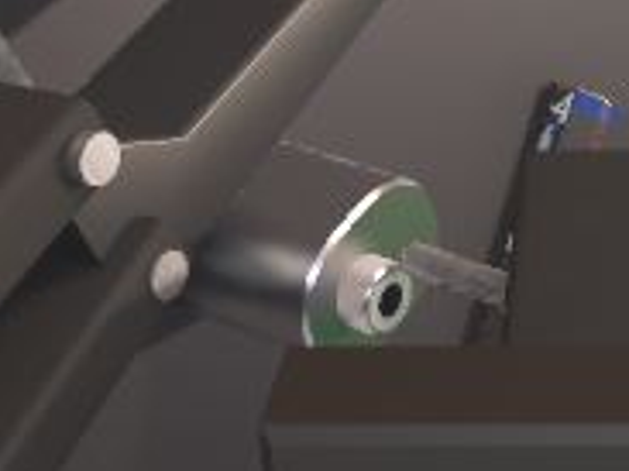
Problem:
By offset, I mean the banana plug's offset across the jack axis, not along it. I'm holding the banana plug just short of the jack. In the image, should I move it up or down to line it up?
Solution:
down
